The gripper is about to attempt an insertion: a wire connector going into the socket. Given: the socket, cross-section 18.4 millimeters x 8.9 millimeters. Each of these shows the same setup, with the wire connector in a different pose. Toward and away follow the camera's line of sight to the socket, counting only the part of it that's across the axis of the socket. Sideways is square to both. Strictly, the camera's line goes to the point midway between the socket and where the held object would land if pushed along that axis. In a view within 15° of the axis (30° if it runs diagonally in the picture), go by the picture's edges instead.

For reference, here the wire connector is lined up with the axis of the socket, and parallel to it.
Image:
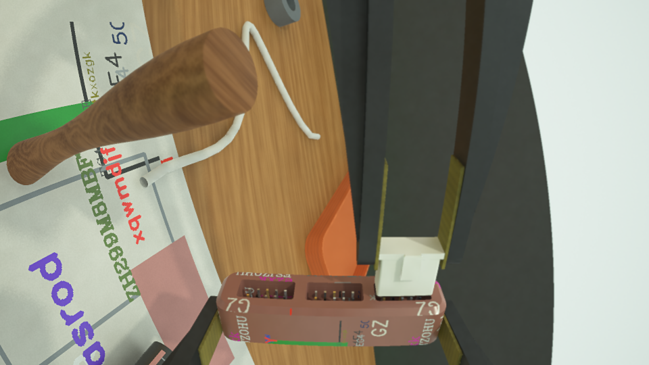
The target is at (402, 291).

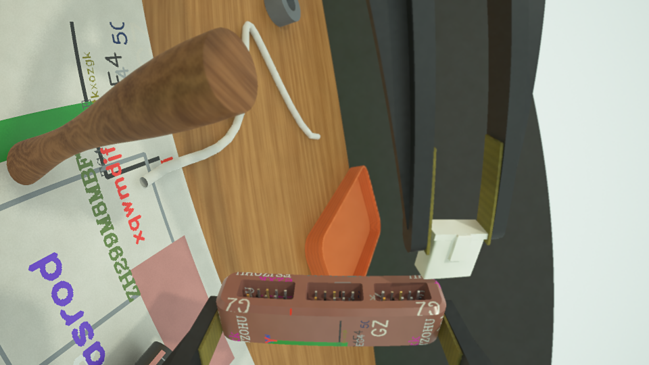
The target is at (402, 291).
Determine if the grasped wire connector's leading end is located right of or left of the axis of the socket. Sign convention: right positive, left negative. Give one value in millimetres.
11.6

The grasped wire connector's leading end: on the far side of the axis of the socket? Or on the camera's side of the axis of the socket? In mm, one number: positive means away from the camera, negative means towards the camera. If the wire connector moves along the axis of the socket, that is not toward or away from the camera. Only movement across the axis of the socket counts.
6.8

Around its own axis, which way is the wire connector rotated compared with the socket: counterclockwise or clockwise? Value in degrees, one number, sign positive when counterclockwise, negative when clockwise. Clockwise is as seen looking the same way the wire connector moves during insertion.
11

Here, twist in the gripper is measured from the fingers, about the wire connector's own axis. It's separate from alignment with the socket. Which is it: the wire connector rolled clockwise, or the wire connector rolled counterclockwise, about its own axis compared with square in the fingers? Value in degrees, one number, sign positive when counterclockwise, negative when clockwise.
5
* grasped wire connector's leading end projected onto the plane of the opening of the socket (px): (439, 285)
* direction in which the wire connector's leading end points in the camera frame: [-0.12, 0.91, 0.39]
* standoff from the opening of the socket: 6.2 mm

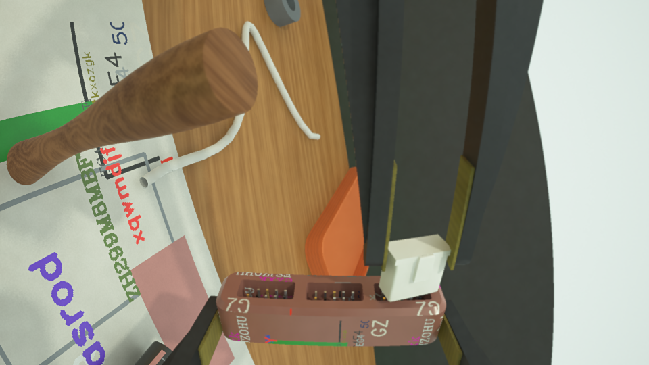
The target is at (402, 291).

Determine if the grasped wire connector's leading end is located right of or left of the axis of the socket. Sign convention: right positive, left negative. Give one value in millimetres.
1.8

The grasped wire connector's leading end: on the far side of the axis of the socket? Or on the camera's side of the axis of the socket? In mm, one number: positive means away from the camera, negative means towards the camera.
-0.5

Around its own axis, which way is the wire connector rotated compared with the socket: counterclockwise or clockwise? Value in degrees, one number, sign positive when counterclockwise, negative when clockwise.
18

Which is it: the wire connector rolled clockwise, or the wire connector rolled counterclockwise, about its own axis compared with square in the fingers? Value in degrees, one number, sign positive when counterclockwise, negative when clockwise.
18
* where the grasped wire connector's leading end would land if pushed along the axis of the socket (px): (407, 293)
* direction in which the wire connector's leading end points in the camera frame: [-0.05, 0.91, 0.42]
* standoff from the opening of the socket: 1.9 mm

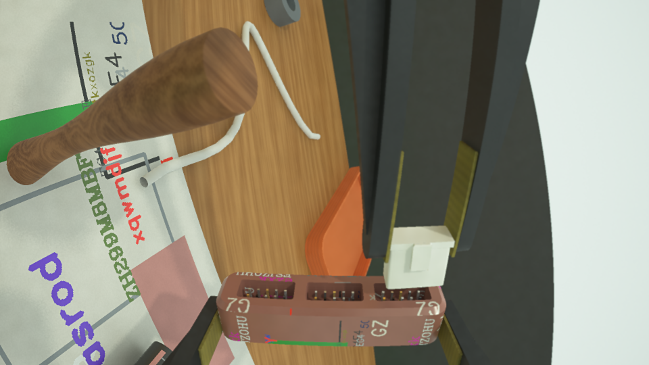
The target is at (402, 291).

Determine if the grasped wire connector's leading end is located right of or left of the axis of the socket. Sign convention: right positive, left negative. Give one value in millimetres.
2.6

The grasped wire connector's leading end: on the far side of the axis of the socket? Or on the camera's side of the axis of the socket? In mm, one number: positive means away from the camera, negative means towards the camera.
-0.6

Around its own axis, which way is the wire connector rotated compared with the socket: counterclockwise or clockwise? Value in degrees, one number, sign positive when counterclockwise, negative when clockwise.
1

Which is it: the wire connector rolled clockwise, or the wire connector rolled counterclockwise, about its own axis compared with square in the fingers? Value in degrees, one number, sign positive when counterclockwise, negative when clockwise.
-7
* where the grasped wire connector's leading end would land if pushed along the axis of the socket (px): (410, 293)
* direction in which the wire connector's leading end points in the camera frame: [0.03, 0.92, 0.40]
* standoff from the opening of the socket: 6.0 mm

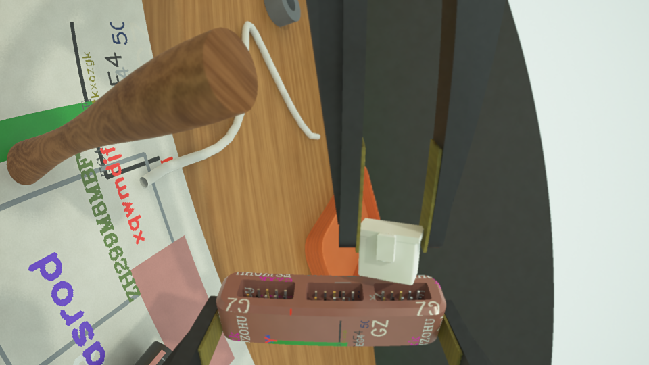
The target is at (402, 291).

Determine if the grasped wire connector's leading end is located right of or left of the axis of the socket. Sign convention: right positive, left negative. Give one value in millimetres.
-5.5

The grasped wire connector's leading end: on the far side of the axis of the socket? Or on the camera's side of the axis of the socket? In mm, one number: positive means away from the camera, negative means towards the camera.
2.1

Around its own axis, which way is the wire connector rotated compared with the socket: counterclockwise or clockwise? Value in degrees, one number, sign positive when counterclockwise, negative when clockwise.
-23

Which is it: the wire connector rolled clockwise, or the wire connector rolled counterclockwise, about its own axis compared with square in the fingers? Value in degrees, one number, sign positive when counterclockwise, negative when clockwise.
-23
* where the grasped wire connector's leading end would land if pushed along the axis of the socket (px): (386, 285)
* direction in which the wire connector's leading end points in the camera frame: [0.02, 0.96, 0.29]
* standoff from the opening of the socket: 4.6 mm

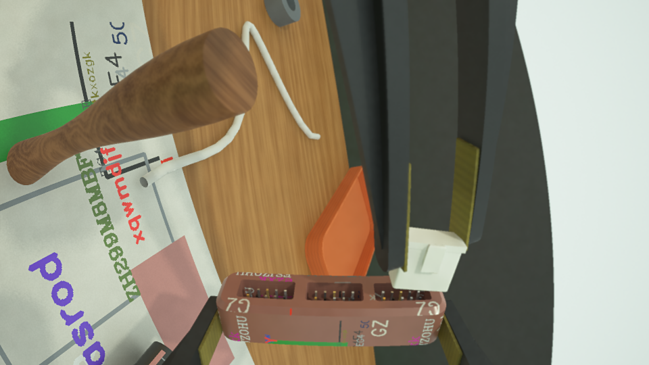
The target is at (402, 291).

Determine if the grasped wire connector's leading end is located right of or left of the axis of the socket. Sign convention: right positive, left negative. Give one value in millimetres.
4.3

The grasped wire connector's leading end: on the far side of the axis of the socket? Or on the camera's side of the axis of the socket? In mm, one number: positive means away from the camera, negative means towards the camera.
-1.4

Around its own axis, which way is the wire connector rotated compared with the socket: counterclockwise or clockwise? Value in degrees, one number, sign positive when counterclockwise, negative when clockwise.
2

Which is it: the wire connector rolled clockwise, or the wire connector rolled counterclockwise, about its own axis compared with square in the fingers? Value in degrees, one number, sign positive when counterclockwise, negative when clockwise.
-17
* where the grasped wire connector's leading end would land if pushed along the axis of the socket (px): (414, 296)
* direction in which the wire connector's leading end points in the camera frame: [-0.15, 0.92, 0.36]
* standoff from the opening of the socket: 5.8 mm

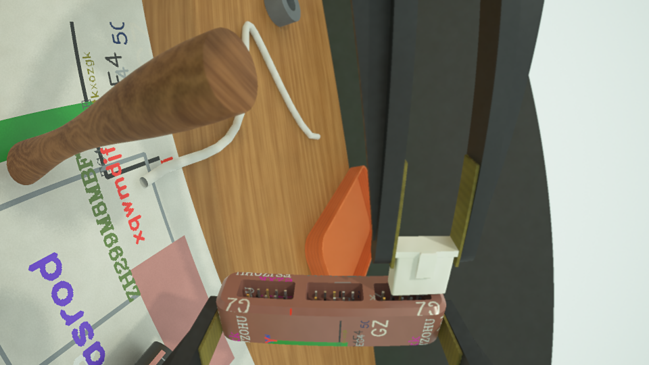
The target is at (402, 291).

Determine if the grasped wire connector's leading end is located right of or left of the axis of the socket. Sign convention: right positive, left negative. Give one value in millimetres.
4.2

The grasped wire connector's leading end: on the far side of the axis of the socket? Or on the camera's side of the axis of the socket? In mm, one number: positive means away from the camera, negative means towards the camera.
1.8

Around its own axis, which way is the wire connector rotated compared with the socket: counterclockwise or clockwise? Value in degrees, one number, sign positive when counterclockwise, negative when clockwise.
2

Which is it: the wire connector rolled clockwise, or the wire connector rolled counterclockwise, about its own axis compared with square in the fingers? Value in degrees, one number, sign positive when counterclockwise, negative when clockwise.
0
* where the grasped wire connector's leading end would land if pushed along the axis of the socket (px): (415, 290)
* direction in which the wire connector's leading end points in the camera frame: [-0.03, 0.93, 0.38]
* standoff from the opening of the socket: 1.3 mm

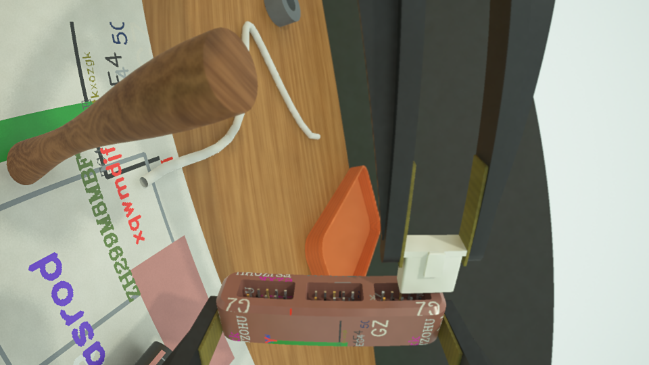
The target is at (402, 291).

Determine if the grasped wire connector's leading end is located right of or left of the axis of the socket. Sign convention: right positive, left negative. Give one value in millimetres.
6.9

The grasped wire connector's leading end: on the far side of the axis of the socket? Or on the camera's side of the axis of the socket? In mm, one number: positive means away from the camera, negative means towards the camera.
3.6

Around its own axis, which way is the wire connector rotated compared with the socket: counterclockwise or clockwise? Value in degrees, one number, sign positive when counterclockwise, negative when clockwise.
0

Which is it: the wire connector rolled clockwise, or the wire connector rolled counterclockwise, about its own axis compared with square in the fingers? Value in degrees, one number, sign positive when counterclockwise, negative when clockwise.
0
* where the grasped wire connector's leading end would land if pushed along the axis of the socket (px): (424, 288)
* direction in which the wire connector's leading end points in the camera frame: [-0.01, 0.91, 0.41]
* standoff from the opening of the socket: 1.4 mm
